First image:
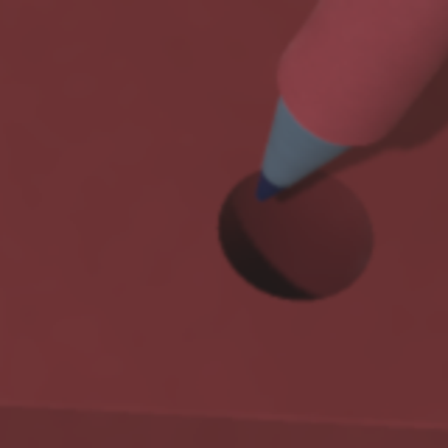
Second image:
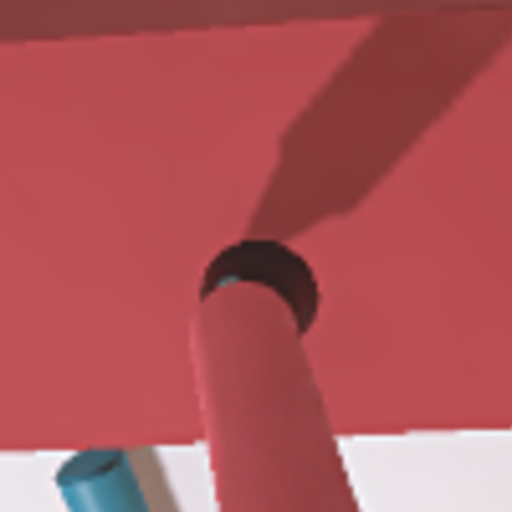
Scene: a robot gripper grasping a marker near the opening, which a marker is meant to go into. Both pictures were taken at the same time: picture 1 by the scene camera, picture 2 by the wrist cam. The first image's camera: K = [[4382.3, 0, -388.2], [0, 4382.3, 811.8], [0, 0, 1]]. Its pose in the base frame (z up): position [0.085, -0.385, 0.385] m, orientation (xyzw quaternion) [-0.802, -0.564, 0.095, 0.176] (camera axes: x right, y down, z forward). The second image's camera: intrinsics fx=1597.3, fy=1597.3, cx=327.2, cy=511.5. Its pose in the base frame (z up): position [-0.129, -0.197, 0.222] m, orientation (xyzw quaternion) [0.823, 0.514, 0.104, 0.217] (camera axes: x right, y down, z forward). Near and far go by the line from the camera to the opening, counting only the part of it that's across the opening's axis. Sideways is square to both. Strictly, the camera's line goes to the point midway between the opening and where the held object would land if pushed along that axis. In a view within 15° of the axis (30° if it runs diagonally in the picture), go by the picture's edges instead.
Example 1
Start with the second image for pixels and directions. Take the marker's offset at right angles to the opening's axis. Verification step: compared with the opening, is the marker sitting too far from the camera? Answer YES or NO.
NO
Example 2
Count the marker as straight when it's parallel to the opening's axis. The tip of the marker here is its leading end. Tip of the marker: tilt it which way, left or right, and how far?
10° to the right
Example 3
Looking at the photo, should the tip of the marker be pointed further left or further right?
It should be pointed further right.
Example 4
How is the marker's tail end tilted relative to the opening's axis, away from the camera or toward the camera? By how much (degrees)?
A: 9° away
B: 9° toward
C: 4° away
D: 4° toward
D
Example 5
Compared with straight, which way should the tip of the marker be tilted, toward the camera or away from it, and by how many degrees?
Toward the camera, 4°
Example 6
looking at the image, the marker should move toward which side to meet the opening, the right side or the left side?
the right side
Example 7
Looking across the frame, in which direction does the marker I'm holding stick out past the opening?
To the left.
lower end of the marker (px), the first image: [261, 196]
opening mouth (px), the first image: [295, 232]
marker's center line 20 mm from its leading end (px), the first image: [345, 80]
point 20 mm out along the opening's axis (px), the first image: [339, 114]
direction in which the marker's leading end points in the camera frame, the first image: [-0.23, 0.37, 0.90]
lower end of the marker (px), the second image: [228, 278]
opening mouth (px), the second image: [259, 296]
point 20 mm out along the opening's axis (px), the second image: [242, 360]
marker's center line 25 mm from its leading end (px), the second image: [247, 354]
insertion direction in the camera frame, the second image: [0.05, -0.46, 0.88]
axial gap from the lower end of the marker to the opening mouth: 1.3 mm
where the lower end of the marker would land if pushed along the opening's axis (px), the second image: [229, 275]
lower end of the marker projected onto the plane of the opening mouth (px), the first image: [258, 203]
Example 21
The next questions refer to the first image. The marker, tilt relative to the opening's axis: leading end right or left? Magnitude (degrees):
10° left
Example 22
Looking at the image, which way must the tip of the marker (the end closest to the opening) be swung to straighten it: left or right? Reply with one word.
right
